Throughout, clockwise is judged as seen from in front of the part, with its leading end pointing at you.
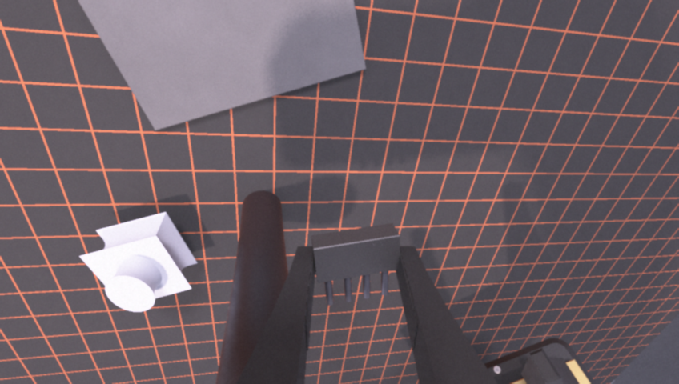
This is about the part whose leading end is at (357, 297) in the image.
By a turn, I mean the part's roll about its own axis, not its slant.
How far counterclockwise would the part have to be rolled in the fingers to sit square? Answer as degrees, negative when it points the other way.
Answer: 10
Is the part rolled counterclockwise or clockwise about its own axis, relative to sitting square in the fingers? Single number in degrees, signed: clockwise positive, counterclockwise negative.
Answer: 10
